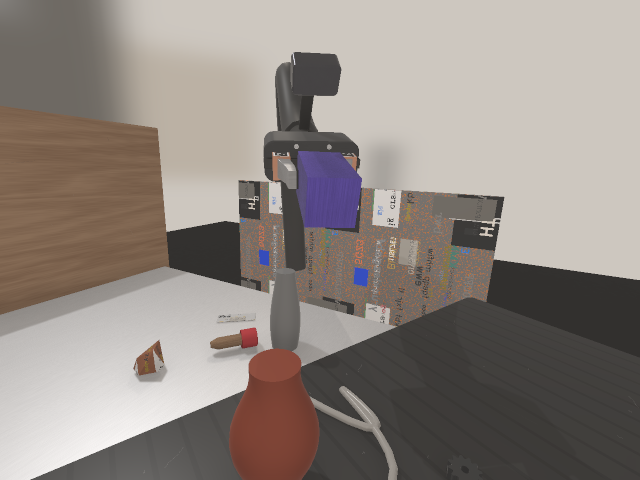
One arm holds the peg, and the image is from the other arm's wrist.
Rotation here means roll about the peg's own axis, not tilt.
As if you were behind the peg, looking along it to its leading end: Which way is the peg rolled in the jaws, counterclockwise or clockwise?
counterclockwise
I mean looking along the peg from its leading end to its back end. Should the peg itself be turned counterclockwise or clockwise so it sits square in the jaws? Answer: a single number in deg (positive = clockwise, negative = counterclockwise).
-2
